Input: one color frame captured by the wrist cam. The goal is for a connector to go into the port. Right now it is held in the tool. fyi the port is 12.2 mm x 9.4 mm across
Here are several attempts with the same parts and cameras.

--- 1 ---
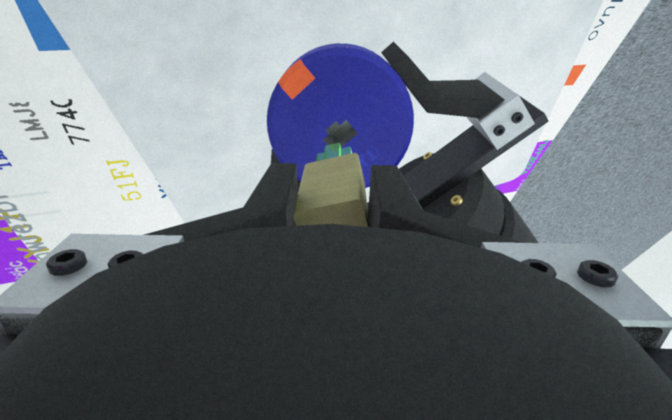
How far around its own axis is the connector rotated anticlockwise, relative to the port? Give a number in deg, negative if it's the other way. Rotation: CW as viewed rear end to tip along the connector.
-27

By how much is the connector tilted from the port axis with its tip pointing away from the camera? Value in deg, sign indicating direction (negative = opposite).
1

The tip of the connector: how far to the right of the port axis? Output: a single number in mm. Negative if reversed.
-2

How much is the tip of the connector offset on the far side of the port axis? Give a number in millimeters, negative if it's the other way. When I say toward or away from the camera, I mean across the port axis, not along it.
1

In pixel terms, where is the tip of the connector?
(336, 158)

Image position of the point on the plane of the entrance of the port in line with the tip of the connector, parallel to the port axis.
(336, 139)

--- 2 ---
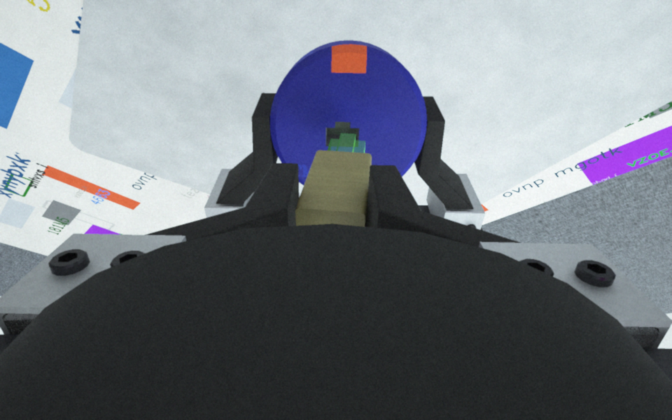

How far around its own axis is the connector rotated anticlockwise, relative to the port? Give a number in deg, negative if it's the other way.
0

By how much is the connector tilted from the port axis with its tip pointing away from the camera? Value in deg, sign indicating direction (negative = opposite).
-5

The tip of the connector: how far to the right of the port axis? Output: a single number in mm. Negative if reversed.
2

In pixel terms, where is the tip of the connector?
(347, 148)

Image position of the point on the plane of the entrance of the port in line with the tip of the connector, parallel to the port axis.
(347, 137)

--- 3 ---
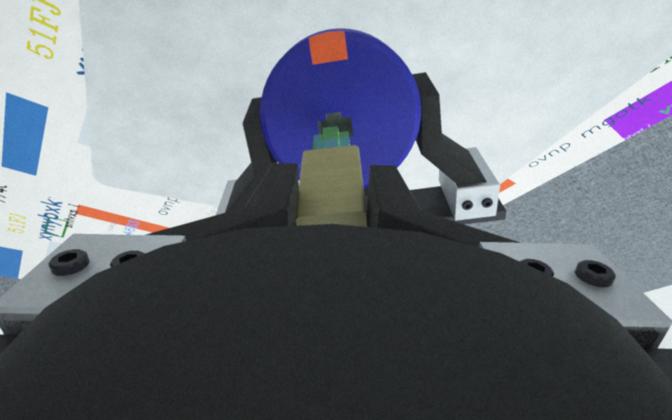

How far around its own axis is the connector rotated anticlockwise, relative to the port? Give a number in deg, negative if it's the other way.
-2

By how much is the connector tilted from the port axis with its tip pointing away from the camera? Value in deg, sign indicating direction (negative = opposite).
-9

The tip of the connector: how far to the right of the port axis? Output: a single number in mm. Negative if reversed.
-1

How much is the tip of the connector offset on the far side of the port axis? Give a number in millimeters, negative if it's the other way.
1

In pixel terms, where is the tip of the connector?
(332, 141)

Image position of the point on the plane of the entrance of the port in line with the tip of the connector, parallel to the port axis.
(332, 132)

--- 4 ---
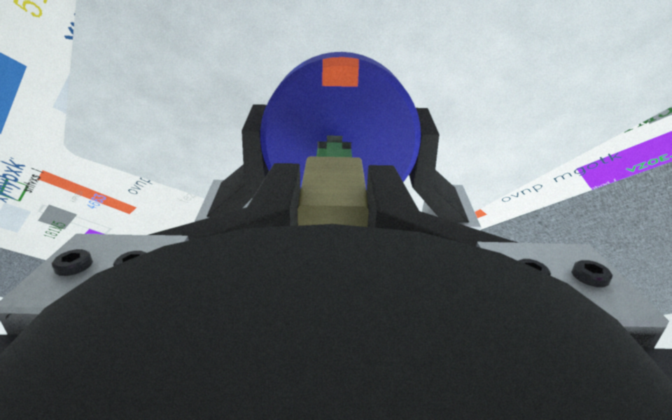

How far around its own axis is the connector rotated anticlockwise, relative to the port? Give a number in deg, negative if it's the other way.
0

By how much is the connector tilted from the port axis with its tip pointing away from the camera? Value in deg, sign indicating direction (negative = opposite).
0

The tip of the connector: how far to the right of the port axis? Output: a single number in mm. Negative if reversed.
0

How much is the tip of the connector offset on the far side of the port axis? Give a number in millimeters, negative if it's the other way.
0

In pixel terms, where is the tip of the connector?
(334, 157)

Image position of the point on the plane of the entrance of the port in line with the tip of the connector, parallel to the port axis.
(334, 151)

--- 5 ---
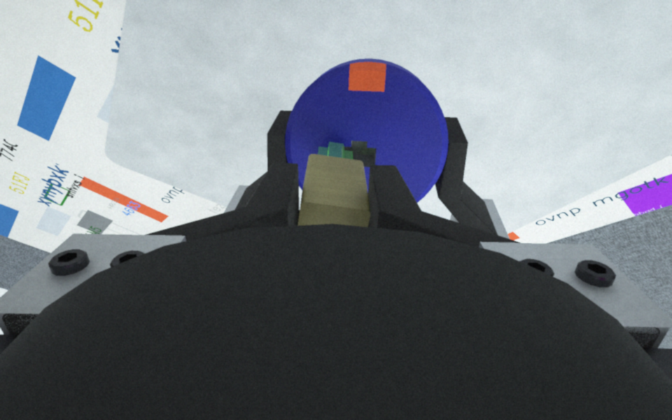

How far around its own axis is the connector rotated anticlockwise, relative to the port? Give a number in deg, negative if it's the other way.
-7

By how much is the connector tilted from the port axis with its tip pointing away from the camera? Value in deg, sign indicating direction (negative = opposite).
-2

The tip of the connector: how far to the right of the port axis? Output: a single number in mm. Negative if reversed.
-8

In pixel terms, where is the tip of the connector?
(334, 157)

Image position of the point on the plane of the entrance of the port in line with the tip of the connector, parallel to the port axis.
(335, 153)

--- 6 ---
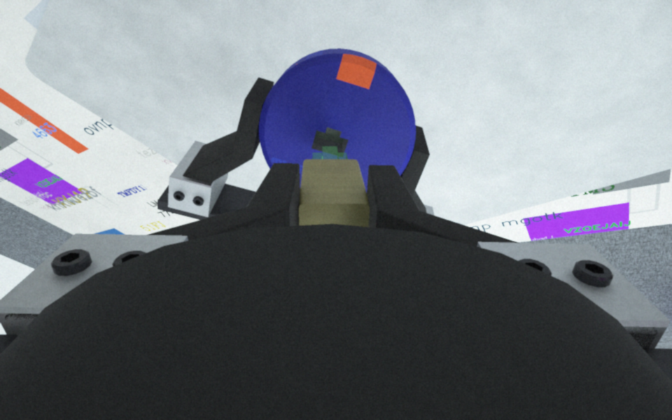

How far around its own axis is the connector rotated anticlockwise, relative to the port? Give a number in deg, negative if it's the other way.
16

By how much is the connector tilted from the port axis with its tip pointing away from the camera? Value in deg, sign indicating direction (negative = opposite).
2

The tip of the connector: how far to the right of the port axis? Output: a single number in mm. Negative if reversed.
0

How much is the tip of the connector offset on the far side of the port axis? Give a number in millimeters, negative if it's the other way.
3

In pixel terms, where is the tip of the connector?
(329, 161)

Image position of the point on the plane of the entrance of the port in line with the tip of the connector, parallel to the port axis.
(329, 151)

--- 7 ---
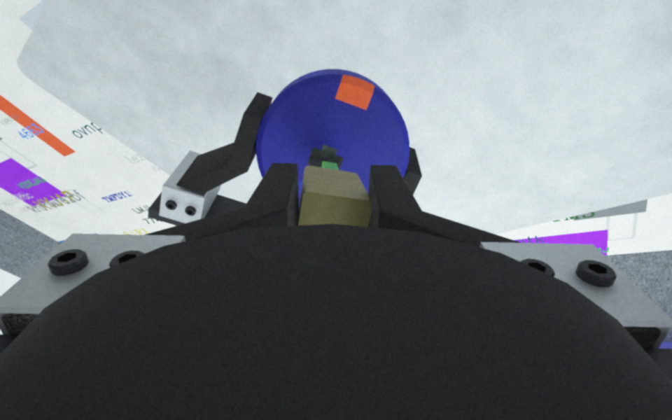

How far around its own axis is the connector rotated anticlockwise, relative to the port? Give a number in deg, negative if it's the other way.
10

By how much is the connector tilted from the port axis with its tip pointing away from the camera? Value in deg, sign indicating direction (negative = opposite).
9

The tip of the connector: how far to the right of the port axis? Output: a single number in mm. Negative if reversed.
1

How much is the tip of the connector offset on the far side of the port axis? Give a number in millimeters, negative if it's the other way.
2

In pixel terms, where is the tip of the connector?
(327, 177)

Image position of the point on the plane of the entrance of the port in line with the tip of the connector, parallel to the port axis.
(327, 167)

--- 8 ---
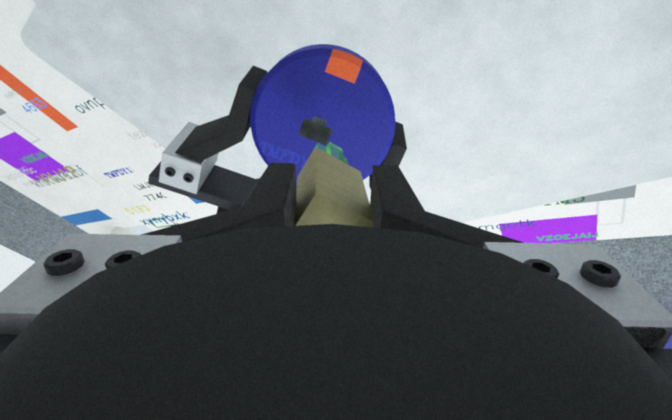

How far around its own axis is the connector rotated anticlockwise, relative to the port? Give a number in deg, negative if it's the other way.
-10

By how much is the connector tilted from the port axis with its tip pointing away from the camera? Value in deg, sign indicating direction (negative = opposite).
1

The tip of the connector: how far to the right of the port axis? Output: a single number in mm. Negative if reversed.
6

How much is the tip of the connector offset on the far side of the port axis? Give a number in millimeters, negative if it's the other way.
1

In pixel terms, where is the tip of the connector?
(327, 158)

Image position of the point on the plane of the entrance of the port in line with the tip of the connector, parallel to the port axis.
(328, 137)
